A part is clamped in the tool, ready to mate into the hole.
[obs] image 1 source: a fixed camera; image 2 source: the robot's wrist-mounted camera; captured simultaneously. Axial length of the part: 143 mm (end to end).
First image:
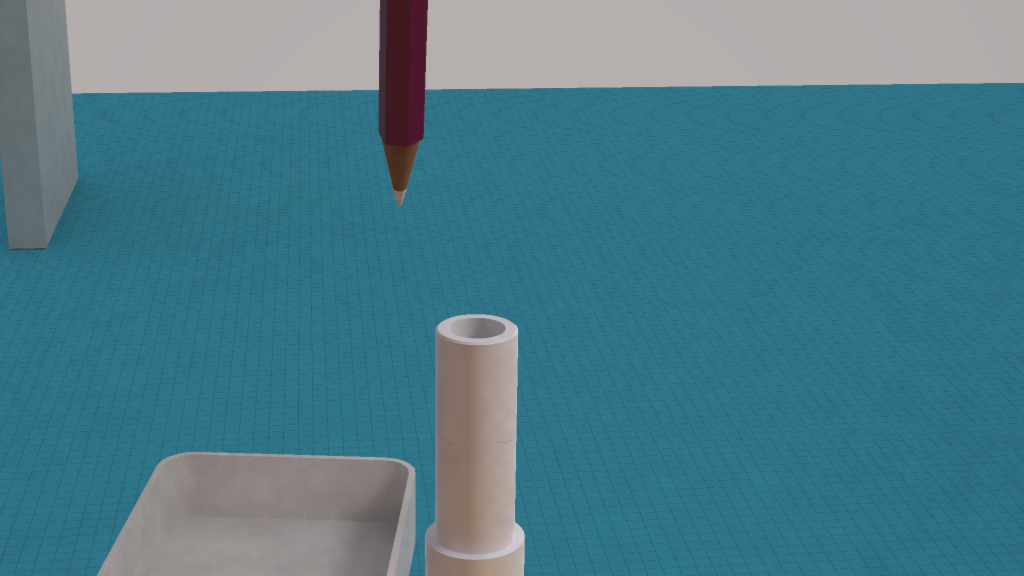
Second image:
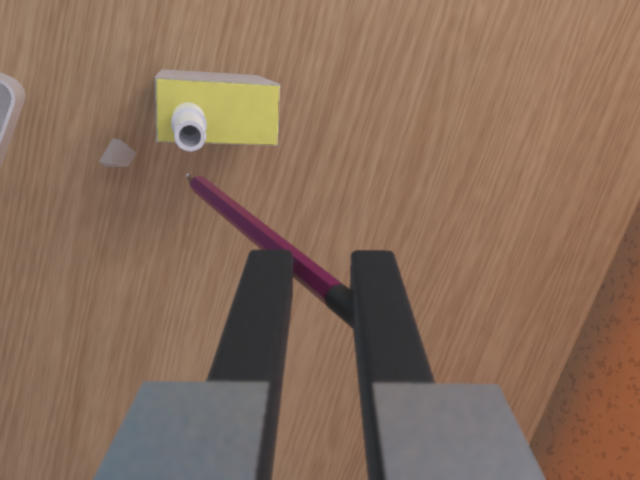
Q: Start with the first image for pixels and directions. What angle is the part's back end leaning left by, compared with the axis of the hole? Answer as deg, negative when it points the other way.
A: -2
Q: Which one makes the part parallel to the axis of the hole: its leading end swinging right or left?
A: right
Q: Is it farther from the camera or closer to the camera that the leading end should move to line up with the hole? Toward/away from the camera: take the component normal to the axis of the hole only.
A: farther
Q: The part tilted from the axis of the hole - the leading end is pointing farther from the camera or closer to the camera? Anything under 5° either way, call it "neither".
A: farther
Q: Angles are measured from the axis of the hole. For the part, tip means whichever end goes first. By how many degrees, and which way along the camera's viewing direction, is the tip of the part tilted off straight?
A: 19° away from the camera
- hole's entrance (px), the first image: [476, 328]
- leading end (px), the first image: [399, 204]
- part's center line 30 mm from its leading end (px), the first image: [402, 60]
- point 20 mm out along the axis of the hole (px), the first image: [477, 225]
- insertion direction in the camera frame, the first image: [-0.02, 0.94, 0.34]
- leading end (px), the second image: [186, 174]
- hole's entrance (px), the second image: [190, 136]
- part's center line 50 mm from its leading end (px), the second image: [228, 208]
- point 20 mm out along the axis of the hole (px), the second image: [190, 142]
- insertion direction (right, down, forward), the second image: [-0.22, -0.31, 0.92]
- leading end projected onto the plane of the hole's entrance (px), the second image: [186, 164]
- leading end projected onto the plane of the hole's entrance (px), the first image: [400, 333]
